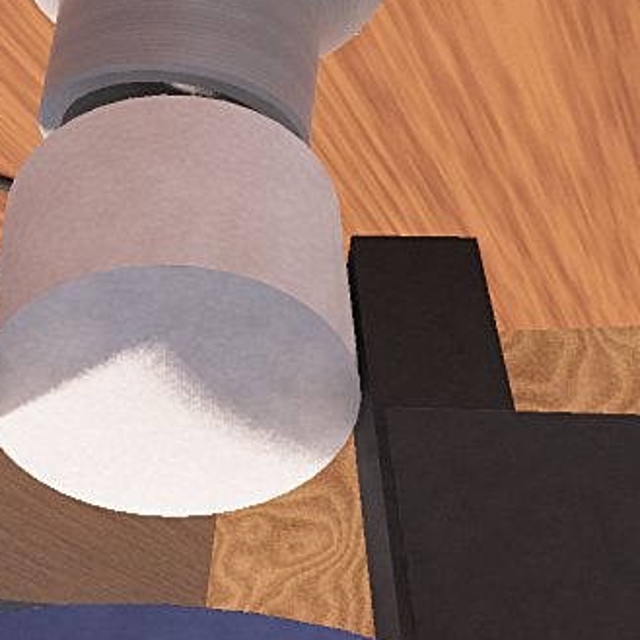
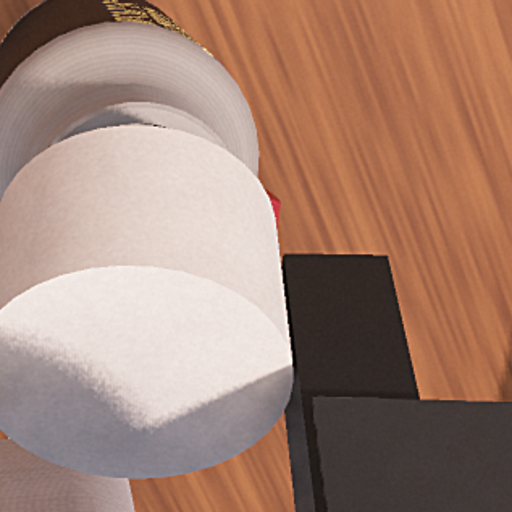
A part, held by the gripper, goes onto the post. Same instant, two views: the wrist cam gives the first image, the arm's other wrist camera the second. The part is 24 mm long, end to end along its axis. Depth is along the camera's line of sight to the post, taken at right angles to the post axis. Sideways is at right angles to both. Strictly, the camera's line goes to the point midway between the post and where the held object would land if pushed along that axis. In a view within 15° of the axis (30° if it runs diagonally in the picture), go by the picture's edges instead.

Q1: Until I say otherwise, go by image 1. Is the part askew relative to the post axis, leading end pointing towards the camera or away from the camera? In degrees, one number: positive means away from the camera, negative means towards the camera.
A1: +23
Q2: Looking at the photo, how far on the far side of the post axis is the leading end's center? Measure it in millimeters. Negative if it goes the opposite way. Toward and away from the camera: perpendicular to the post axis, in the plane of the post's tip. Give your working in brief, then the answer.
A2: Image 1: leading end at (170, 230), post at (170, 142)
Image 2: leading end at (133, 239), post at (135, 212)
Let g be the gap along the axis, d the offset away from image 1's camera, and s the offset to the right in image 1
s ≈ 1.3 mm
In image 1 it looks 9.2 mm out along the axis: 0.88 g + 0.48 d = 9.2
In image 2 it looks 3.1 mm out along the axis: 0.31 g - 0.87 d - 0.39 s = 3.1
Solving: g = 10.6 mm, d = -0.4 mm
=> -0.4
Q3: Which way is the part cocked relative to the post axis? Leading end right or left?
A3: left
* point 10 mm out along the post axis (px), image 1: (158, 223)
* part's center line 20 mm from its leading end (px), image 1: (167, 369)
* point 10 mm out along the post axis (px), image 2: (143, 235)
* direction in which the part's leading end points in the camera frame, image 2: [0.09, -0.71, 0.70]
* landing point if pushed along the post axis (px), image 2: (125, 214)
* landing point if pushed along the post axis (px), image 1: (183, 142)
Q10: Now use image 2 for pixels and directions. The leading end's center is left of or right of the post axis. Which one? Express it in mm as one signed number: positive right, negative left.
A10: -1.4
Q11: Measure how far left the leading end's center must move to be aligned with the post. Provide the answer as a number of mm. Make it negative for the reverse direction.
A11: -1.4
